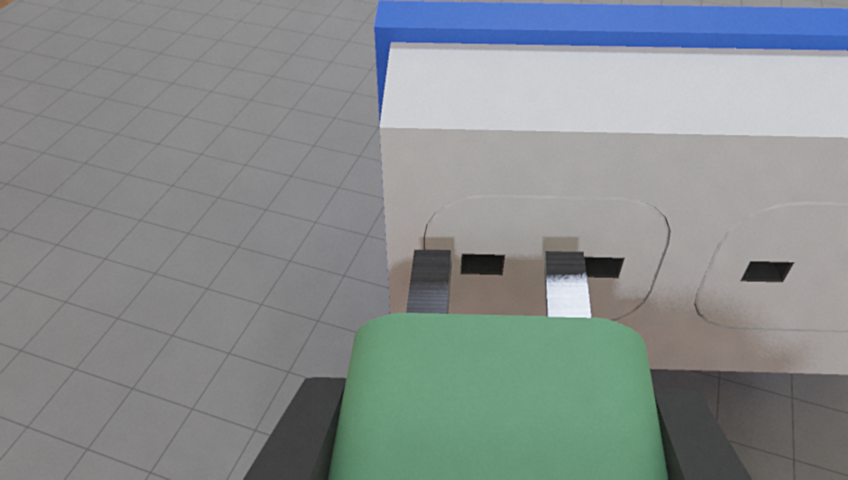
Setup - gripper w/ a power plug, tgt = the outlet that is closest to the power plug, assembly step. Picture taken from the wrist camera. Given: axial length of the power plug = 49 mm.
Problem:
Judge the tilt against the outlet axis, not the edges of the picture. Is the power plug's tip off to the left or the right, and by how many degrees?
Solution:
The right, 3°

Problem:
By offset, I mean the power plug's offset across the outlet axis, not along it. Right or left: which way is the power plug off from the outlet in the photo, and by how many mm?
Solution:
Left, 7.5 mm

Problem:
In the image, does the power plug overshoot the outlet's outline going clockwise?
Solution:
No.

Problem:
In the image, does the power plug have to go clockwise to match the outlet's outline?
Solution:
Yes.

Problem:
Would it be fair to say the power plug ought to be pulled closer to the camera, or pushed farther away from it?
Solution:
pushed

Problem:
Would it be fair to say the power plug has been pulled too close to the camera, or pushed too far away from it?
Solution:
pulled

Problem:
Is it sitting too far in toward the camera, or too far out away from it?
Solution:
Too far in toward the camera
